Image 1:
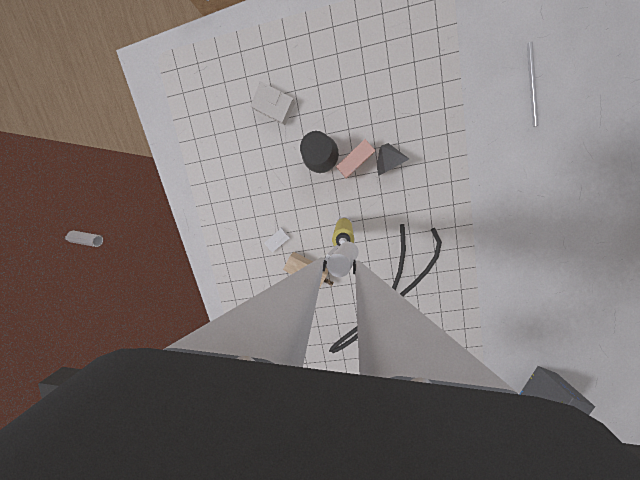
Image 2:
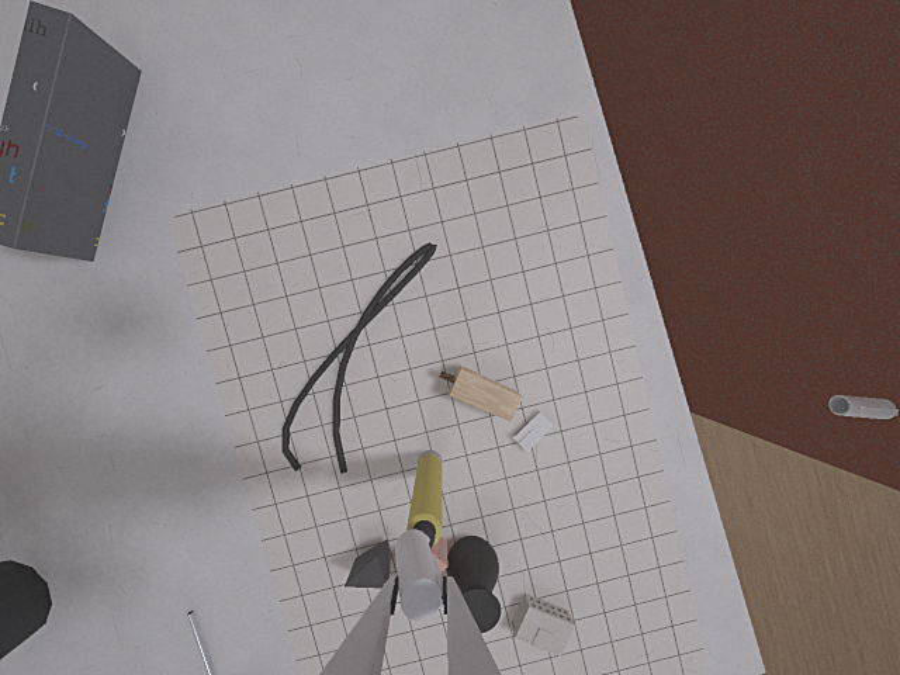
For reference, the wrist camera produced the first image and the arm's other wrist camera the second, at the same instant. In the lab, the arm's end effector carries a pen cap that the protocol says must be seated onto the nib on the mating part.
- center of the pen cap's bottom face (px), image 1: (348, 251)
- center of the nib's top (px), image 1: (342, 242)
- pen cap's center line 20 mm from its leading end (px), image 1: (343, 258)
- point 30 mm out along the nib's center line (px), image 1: (342, 251)
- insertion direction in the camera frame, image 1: [0.10, -0.19, 0.98]
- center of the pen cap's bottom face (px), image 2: (411, 545)
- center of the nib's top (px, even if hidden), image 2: (422, 546)
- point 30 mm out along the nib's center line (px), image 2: (418, 593)
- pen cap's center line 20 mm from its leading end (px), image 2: (416, 572)
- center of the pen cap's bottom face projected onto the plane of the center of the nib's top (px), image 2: (412, 536)
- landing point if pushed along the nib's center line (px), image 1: (348, 249)
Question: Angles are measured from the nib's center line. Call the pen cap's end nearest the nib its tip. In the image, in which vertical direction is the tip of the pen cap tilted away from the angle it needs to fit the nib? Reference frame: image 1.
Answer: Up
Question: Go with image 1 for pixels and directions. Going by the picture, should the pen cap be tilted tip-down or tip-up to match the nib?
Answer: tip-down
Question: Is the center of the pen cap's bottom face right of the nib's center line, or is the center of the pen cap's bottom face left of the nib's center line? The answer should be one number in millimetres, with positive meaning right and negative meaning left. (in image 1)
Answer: 4
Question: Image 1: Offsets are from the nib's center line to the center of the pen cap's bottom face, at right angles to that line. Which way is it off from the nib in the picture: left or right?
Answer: Right
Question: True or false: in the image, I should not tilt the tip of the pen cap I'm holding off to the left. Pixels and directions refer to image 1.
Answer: False
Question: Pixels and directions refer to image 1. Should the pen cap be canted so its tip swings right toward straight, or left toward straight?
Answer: Left
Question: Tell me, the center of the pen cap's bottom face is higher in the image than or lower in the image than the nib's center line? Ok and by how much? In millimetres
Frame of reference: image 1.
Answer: 5 mm lower
